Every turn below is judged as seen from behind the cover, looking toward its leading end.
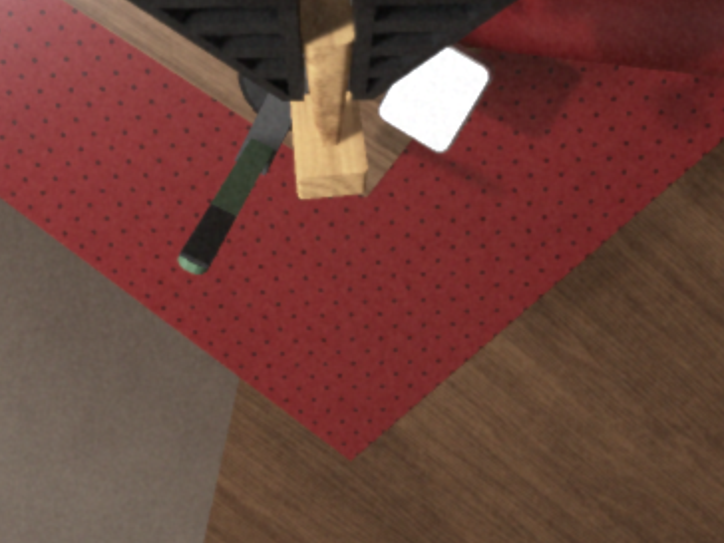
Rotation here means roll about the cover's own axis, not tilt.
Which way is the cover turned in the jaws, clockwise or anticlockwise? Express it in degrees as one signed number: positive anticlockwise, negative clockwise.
5

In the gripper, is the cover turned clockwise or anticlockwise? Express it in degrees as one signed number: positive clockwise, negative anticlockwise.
-5
